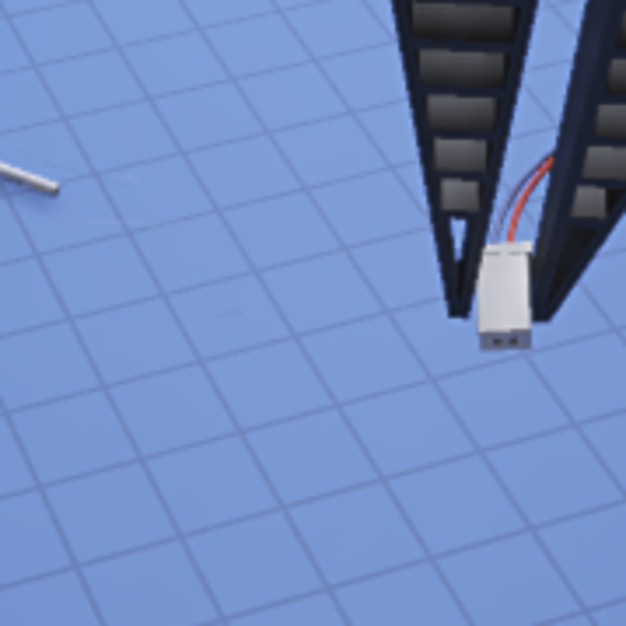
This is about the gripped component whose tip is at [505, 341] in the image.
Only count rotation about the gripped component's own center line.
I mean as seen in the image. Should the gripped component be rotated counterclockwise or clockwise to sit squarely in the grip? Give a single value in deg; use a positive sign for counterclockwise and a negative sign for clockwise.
-12
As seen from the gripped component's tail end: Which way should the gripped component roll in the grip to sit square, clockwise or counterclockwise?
Counterclockwise
